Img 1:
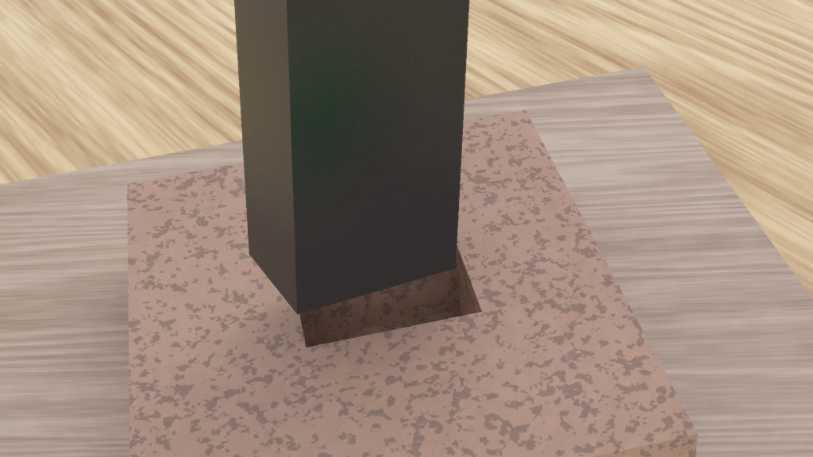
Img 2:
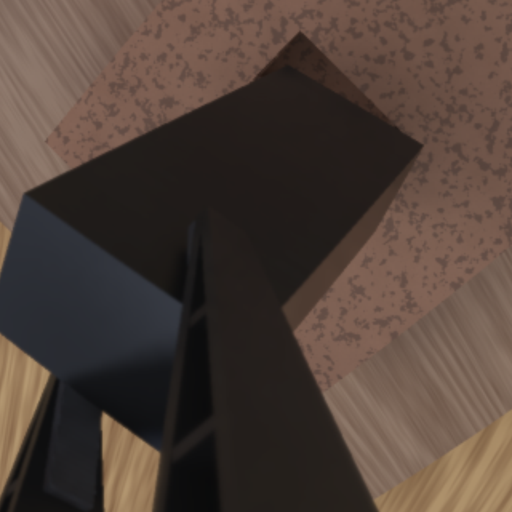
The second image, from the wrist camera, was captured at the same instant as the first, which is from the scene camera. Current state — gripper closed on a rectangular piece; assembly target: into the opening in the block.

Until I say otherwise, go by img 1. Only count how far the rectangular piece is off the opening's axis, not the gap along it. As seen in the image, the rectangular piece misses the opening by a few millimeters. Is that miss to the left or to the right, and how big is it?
To the left, 6.0 mm

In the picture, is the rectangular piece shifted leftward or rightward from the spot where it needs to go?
It's shifted leftward.

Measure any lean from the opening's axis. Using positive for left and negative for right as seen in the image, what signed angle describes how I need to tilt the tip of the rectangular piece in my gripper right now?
-7.1°

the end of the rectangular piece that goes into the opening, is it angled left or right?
left

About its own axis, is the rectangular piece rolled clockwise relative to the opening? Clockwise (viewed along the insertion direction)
No

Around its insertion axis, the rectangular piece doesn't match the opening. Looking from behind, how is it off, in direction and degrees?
Counter-clockwise by 17.9°

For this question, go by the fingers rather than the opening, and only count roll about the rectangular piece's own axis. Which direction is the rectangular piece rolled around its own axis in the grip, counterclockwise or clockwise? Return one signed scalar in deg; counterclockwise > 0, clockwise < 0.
16.0

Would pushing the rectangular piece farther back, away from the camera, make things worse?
No

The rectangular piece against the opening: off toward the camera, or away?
toward the camera

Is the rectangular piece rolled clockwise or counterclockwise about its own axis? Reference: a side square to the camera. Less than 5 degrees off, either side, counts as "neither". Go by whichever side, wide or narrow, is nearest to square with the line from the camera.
Counterclockwise

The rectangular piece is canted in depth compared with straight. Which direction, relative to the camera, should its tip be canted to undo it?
Away from the camera

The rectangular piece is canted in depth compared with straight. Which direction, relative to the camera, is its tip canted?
Toward the camera
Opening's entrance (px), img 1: (383, 289)
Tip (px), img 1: (351, 261)
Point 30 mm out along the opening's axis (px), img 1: (368, 182)
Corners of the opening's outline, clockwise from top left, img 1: (290, 269), (454, 237), (482, 311), (305, 347)
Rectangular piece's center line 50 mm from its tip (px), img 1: (350, 47)
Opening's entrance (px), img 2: (319, 122)
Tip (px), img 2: (332, 149)
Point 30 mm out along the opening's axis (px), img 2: (293, 159)
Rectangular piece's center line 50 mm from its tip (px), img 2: (244, 220)
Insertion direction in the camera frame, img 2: [0.26, -0.32, 0.91]
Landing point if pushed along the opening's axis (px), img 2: (339, 135)
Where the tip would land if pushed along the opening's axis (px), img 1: (357, 298)

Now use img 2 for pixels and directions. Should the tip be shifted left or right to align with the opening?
Left
